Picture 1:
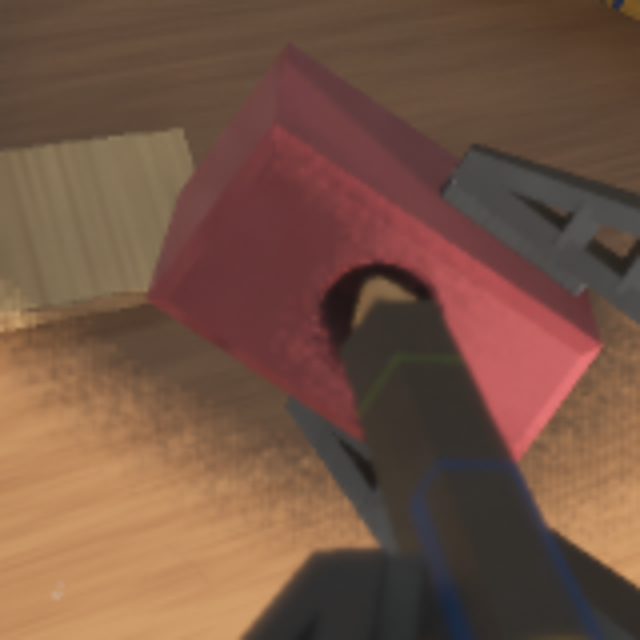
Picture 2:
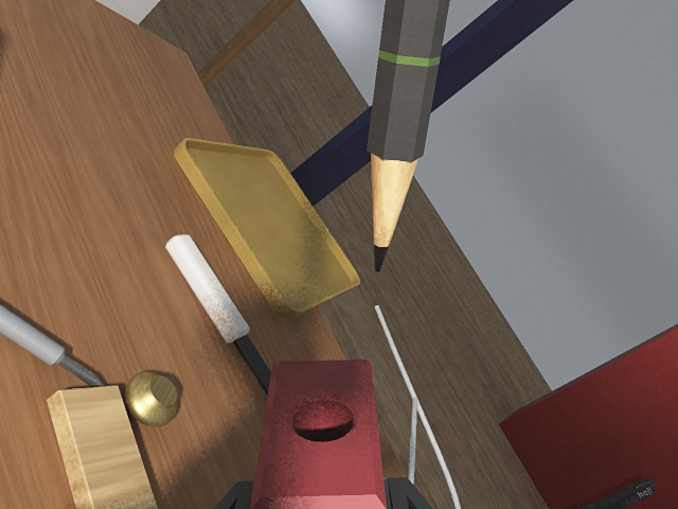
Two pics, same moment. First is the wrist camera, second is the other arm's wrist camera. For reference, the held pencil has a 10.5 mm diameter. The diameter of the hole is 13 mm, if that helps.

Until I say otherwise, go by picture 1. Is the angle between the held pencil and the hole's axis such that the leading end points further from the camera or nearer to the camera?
further
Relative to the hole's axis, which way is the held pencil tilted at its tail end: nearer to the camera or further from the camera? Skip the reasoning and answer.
nearer
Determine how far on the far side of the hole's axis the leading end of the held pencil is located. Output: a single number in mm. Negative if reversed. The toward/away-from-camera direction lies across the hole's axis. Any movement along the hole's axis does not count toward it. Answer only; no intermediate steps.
-14.9
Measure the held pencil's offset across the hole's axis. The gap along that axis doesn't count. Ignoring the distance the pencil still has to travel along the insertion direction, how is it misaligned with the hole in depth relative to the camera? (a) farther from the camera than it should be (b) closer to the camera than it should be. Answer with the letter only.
b
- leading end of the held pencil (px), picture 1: (371, 278)
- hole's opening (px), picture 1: (377, 322)
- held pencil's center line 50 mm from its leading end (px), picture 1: (440, 454)
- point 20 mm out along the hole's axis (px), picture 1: (377, 392)
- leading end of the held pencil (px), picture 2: (377, 270)
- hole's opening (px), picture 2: (323, 416)
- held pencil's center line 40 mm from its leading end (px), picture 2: (407, 66)
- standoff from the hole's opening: 29.2 mm
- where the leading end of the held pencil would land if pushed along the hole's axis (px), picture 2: (376, 388)
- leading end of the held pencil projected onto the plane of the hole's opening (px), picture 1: (372, 190)
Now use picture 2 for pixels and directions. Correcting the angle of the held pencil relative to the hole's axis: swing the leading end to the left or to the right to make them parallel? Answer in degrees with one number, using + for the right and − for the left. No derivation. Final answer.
7
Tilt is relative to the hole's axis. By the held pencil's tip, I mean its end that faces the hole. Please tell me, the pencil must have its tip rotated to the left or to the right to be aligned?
To the right.
